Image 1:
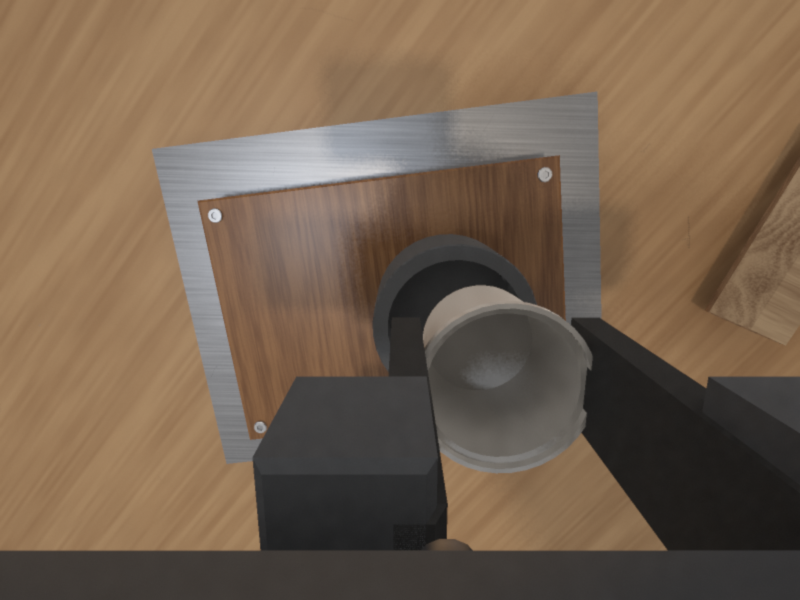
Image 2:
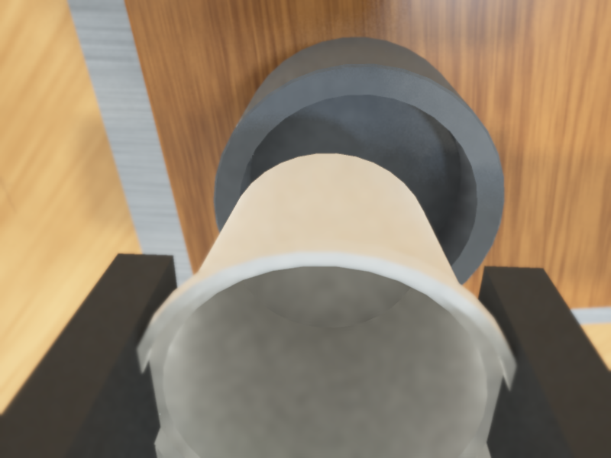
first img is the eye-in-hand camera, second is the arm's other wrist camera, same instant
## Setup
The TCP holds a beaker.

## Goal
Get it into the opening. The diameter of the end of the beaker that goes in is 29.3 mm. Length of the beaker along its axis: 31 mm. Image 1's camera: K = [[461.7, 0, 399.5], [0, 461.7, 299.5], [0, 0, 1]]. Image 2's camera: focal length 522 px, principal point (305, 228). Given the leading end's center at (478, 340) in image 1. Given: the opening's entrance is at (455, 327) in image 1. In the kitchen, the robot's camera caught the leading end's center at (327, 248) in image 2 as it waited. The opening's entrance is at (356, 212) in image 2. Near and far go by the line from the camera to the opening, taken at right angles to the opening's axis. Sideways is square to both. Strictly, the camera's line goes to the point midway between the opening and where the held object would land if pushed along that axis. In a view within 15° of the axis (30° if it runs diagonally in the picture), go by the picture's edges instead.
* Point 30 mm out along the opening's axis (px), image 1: (471, 367)
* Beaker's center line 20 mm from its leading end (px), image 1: (493, 369)
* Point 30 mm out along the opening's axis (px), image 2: (365, 328)
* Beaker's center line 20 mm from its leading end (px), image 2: (324, 338)
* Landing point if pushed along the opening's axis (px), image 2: (328, 213)
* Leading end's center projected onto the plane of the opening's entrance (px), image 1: (471, 326)
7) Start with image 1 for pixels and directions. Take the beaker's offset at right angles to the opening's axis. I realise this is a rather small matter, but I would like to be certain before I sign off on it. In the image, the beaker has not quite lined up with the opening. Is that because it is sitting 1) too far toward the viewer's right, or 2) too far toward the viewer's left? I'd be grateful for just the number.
1
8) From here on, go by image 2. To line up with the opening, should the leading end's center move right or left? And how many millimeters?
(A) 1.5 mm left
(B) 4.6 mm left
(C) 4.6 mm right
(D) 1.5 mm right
C
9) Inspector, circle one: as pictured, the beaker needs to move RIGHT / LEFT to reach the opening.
Right
